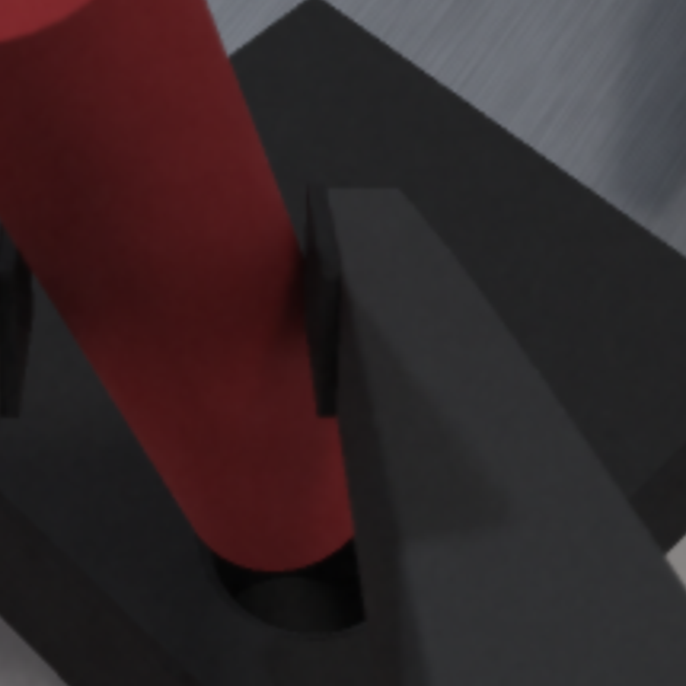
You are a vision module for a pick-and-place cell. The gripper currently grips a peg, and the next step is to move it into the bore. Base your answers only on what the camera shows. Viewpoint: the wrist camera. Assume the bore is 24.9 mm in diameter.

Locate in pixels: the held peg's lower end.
(278, 474)
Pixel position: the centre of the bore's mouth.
(310, 535)
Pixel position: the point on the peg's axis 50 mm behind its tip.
(183, 282)
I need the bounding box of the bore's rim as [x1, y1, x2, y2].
[210, 448, 410, 627]
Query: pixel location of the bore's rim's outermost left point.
(210, 523)
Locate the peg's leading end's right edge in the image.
(378, 477)
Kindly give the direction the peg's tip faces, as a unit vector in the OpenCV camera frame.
[0.24, 0.51, 0.83]
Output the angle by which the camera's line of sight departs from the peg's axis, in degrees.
25°
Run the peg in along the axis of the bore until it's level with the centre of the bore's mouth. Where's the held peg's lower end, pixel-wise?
(274, 523)
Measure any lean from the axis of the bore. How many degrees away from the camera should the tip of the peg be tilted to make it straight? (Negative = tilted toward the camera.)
-9°
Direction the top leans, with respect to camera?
Toward the camera.
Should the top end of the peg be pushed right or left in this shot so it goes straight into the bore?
Right.
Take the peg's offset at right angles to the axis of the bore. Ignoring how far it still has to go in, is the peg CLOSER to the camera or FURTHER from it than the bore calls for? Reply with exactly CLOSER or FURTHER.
FURTHER
